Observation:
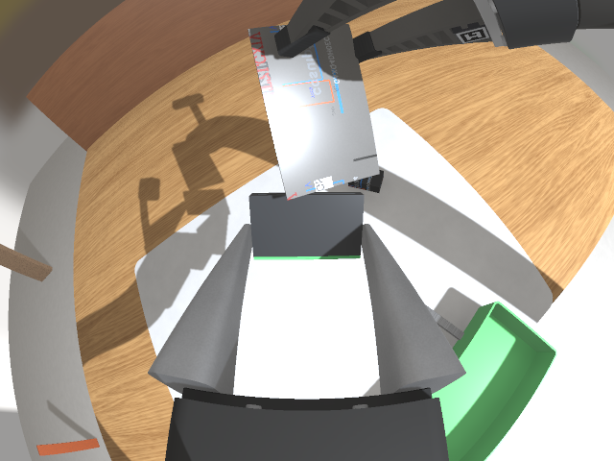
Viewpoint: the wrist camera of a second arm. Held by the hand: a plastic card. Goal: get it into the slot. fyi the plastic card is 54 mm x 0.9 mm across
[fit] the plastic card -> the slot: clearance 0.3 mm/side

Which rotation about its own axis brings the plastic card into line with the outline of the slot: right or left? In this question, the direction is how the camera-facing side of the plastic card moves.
Left
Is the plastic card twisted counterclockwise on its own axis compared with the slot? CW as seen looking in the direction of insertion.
Yes
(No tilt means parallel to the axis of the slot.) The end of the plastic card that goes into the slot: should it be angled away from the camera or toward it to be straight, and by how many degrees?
Toward the camera, 4°
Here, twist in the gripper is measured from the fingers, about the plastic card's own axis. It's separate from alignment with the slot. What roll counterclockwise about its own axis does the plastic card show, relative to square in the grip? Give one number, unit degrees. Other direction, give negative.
-23
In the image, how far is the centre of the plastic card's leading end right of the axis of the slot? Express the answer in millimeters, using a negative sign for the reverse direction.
16.0
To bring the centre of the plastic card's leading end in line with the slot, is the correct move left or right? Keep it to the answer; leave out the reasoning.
Left
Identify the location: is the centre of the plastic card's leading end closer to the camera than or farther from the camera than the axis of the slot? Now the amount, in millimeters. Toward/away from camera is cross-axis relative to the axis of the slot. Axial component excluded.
Unclear from this view: probably between 12.0 mm closer and 1.0 mm farther. I'd look again from closer, or from another side.
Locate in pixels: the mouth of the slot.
(306, 193)
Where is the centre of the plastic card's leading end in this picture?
(336, 185)
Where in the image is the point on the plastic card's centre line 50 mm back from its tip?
(317, 88)
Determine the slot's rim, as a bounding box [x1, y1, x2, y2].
[258, 193, 354, 194]
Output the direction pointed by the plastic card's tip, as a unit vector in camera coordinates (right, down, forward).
[0.21, 0.91, 0.36]
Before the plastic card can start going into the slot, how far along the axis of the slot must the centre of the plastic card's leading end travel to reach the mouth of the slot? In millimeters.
5.6 mm
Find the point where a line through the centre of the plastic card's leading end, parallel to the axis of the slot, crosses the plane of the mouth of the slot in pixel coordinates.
(336, 196)
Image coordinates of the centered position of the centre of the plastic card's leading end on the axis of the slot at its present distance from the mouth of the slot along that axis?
(306, 183)
